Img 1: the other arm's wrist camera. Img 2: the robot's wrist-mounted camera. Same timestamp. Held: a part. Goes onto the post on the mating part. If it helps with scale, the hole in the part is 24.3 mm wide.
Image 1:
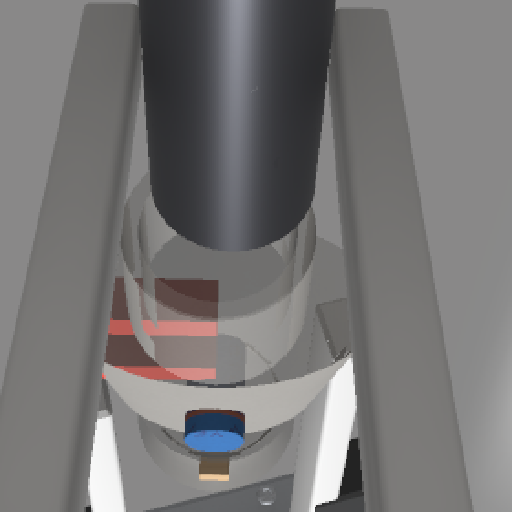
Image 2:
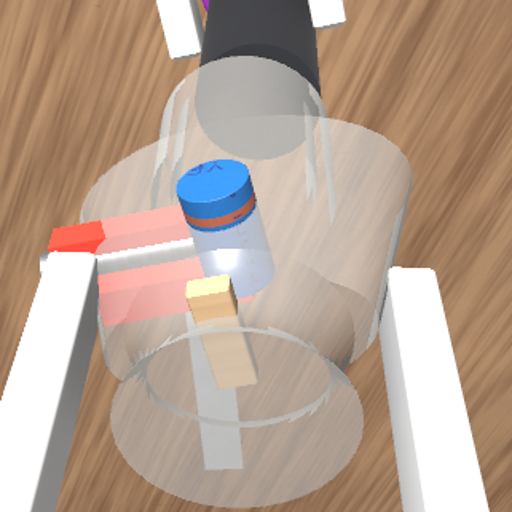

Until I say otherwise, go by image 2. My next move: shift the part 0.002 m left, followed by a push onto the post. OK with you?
No. That move goes the wrong way. Swing the part's rear end 2.9° to the near side, pivoting on its leading end. Move the part 0.002 m right. Then push it straight on.
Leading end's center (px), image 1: (218, 228)
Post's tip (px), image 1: (232, 179)
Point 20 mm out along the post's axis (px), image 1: (231, 253)
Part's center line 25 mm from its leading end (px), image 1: (217, 303)
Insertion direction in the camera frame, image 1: [0.02, -0.68, -0.73]
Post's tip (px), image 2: (258, 104)
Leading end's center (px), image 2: (245, 132)
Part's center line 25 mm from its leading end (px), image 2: (243, 211)
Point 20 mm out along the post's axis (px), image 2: (256, 154)
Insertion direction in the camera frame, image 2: [0.02, -0.59, 0.81]
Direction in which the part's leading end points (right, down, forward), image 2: [0.01, -0.63, 0.78]
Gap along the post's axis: 0.012 m
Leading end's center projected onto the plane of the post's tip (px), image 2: (246, 103)
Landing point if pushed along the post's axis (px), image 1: (218, 182)
